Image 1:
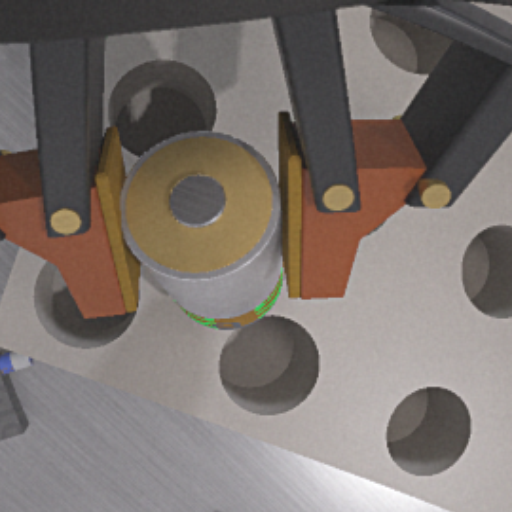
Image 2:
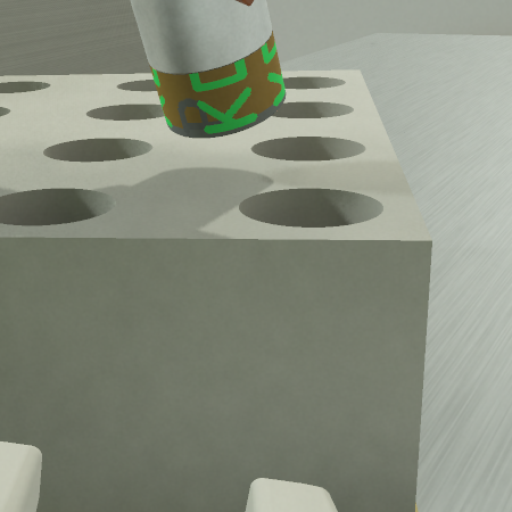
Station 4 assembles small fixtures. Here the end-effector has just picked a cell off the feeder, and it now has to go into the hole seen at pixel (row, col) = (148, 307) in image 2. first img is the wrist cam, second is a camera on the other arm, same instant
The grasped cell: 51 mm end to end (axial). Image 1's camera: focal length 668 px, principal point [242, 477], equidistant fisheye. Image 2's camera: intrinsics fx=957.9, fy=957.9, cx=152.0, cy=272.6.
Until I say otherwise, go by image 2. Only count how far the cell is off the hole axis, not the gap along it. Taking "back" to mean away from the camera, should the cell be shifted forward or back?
back
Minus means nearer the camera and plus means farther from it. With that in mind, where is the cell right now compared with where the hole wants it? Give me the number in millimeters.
-20.6 mm
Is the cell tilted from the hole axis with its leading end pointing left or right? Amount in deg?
Right, 12°
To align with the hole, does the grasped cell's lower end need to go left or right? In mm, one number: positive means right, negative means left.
18.2
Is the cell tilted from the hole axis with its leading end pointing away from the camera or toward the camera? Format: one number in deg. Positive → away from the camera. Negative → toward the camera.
17
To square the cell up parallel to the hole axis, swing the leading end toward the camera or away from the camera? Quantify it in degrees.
Toward, 17°
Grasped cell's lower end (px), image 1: [226, 275]
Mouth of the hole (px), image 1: [270, 366]
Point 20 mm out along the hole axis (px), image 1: [285, 382]
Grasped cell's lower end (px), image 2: [225, 107]
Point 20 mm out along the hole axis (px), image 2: [309, 61]
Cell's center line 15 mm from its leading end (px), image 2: [209, 42]
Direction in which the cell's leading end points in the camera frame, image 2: [0.27, 0.78, 0.56]
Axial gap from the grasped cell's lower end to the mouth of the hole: 13.5 mm
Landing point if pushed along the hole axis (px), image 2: [226, 169]
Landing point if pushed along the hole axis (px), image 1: [220, 272]
